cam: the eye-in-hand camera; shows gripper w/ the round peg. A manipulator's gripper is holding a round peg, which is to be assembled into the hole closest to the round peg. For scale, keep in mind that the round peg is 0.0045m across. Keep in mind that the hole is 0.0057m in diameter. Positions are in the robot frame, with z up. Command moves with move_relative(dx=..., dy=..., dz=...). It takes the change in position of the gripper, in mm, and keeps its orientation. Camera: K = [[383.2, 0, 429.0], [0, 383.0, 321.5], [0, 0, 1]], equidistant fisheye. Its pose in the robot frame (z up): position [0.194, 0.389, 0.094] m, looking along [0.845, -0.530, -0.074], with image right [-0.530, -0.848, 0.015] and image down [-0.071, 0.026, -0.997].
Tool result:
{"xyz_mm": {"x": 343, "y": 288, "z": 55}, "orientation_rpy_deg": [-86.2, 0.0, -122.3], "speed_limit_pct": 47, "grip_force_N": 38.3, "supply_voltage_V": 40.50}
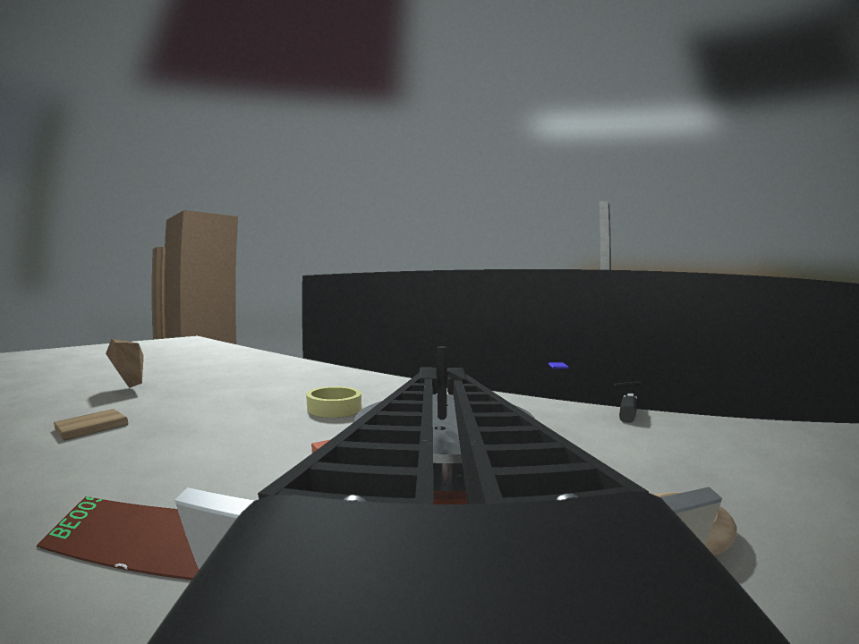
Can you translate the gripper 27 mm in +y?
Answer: move_relative(dx=0, dy=27, dz=0)
